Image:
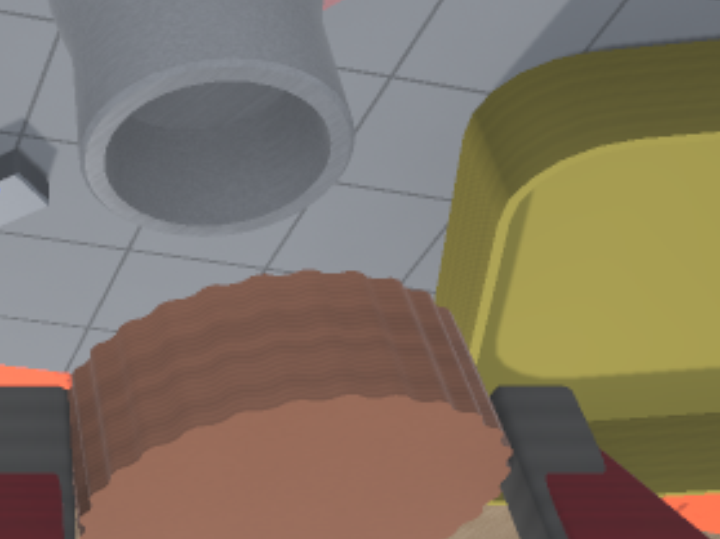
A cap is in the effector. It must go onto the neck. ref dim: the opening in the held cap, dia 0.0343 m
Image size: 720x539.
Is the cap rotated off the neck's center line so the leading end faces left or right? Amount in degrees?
5° left
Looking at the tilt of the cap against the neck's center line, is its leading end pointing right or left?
Left
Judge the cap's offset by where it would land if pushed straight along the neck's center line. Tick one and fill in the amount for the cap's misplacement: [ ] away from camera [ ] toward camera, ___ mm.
Toward camera, 1.0 mm
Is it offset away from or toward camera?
Toward
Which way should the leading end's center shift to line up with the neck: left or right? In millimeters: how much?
0.2 mm left
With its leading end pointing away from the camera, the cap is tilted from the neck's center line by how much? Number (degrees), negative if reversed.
-1
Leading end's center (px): x=261, y=386
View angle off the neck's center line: 52°
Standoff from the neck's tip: 29.4 mm
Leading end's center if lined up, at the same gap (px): x=259, y=391
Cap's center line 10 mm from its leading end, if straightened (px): x=280, y=488
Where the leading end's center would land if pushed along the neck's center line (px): x=217, y=152
